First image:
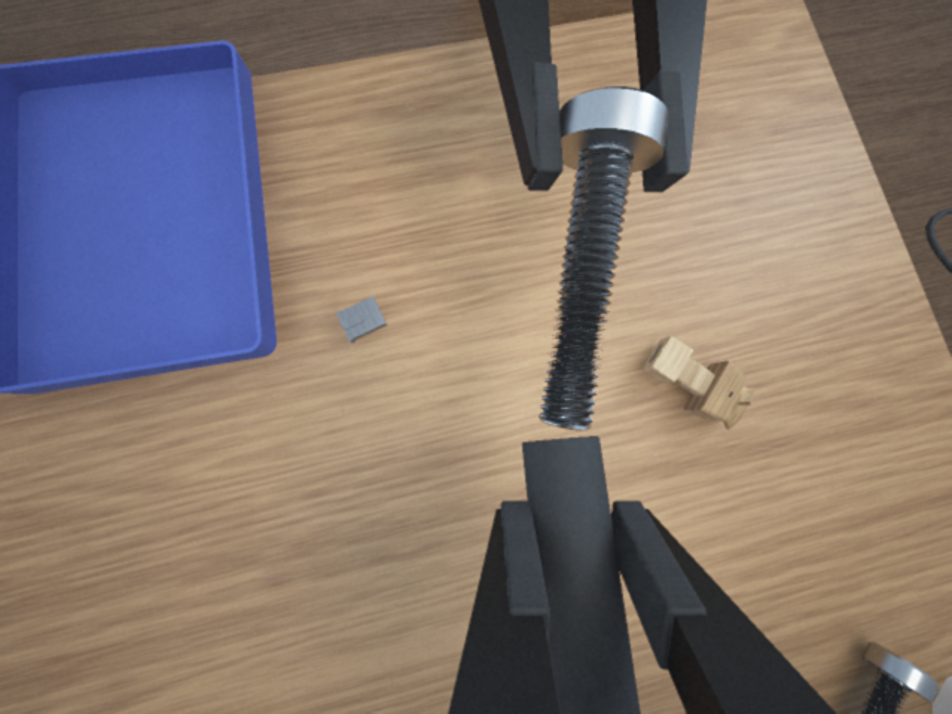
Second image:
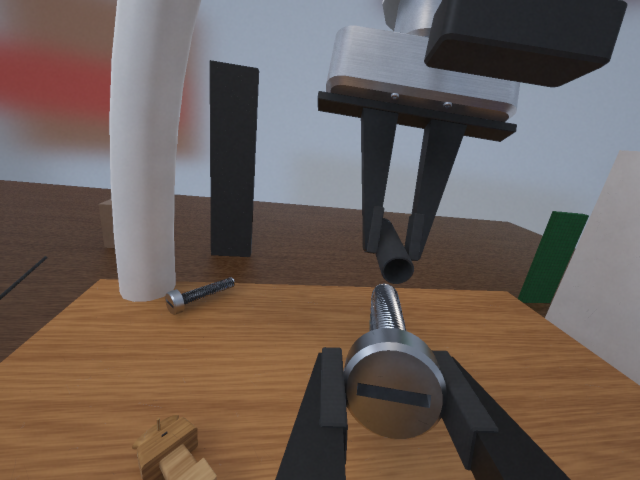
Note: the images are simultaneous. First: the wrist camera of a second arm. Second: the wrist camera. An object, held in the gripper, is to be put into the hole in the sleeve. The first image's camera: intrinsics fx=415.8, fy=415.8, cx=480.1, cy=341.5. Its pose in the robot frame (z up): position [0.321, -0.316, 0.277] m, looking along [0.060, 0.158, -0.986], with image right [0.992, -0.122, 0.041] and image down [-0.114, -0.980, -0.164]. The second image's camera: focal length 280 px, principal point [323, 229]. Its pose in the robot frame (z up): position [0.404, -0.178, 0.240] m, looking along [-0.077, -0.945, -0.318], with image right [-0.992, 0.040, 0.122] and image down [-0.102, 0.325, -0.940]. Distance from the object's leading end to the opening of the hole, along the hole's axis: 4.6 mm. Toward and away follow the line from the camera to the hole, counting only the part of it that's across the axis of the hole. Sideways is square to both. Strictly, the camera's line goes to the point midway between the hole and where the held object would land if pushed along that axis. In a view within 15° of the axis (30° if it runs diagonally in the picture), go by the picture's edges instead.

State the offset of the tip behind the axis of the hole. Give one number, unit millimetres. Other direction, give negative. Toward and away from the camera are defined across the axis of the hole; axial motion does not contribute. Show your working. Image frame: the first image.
The first image: tip at [564, 423], hole at [559, 439]
The second image: tip at [384, 295], hole at [397, 270]
Let g be the gap along the axis, d the offset away from the first image's camera, and s the offset to the right in the first image
s ≈ 1.8 mm
In the first image it looks 4.3 mm out along the axis: 1.0 g - 0.02 d = 4.3
In the second image it looks -12.8 mm across the axis (right is positive): -0.7 d - 0.71 s = -12.8
Solving: g = 4.6 mm, d = 16.5 mm
=> 16.5
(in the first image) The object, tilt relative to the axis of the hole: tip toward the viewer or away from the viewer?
away
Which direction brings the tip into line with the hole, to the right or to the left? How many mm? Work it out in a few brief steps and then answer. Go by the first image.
Tip at [564, 423], hole at [559, 439]
Gap along the axis ≈ 4.6 mm
Pushed straight in, it lands at [566, 439]
Its miss has a component of 6.6 px to the right
Scale that way ≈ 3.74 px/mm
Offset = 6.6 / 3.74 = 1.8 mm
=> left, 1.8 mm
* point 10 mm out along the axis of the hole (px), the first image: [554, 399]
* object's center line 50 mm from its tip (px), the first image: [590, 253]
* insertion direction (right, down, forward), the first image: [0.08, 0.96, -0.26]
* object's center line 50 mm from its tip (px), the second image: [387, 333]
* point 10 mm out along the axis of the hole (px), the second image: [401, 280]
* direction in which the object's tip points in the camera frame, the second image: [0.19, -0.09, 0.98]
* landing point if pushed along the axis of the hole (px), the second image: [383, 291]
